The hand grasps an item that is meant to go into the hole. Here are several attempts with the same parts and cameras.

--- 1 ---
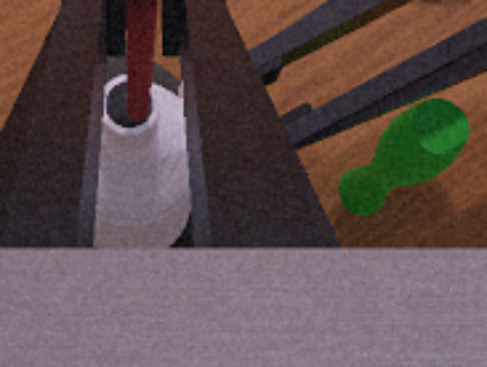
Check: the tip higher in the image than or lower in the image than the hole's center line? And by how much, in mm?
Lower, 1.4 mm
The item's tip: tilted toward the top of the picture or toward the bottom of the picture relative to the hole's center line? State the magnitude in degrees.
Up, 2 degrees
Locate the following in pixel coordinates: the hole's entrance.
(129, 104)

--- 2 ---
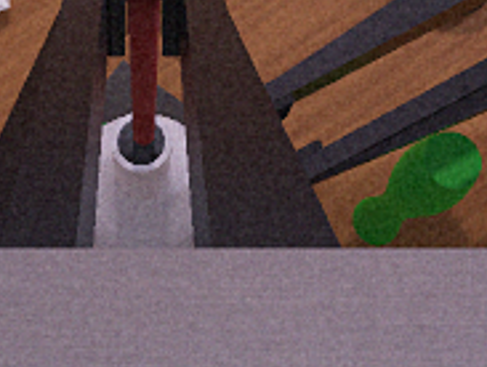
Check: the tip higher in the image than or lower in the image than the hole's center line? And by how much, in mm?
Higher, 0.4 mm
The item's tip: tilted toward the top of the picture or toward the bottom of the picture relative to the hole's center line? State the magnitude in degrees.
0 degrees
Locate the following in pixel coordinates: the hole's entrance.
(141, 141)

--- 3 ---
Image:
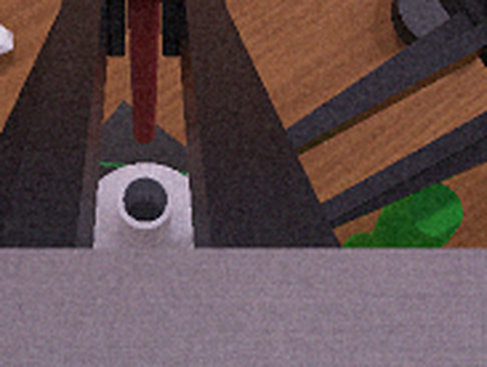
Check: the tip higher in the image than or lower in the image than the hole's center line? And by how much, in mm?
Higher, 9.6 mm
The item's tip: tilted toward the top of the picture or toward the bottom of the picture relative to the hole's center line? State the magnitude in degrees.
0 degrees
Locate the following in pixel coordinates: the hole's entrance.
(145, 199)

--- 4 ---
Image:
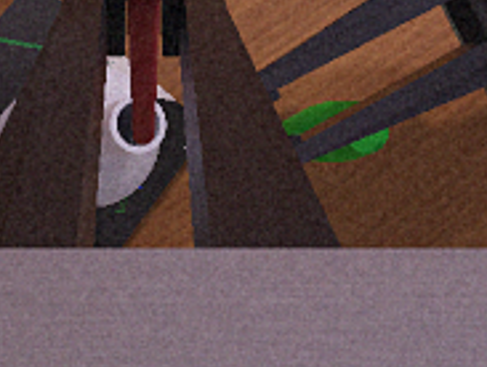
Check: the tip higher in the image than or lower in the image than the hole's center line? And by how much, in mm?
Lower, 3.4 mm
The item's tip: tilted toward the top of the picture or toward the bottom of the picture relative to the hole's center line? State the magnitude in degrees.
Down, 11 degrees
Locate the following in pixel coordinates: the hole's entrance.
(138, 123)

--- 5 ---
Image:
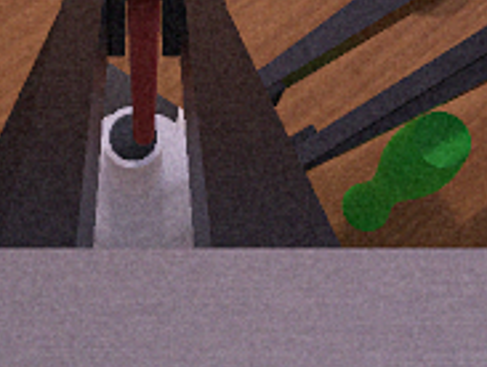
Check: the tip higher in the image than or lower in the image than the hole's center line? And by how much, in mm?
Higher, 0.1 mm
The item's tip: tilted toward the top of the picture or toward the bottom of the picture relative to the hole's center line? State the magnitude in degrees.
0 degrees
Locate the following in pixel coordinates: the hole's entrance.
(133, 136)

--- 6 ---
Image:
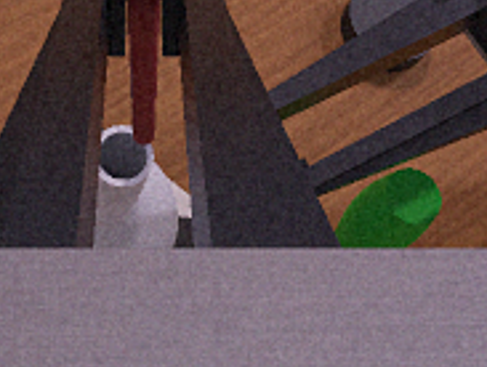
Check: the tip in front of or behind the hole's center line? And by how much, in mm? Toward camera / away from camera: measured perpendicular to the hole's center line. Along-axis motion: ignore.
Behind, 6.1 mm
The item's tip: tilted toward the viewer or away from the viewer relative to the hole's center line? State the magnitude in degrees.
Away, 7 degrees
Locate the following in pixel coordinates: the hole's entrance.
(122, 155)

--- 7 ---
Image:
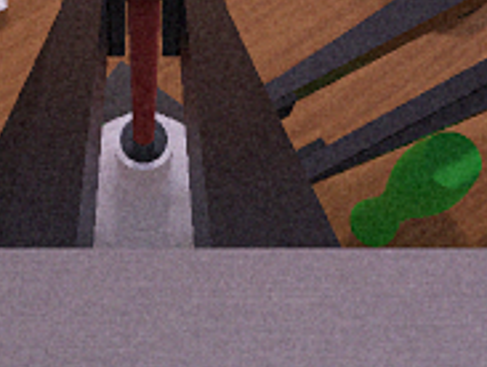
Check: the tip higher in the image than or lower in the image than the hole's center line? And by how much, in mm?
0.0 mm
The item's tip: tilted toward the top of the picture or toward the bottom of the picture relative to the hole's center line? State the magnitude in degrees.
0 degrees
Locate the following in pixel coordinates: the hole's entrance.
(143, 139)

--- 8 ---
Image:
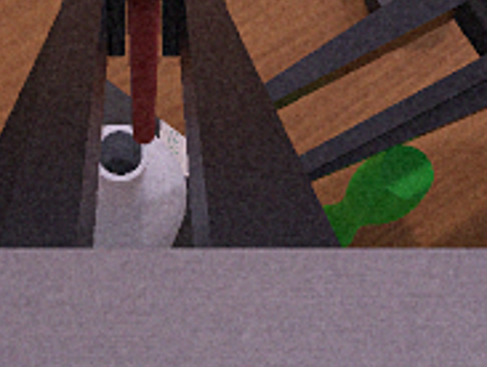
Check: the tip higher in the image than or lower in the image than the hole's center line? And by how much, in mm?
Lower, 0.7 mm
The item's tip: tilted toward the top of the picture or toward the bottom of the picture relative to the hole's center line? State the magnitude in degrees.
0 degrees
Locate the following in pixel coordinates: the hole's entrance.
(120, 152)
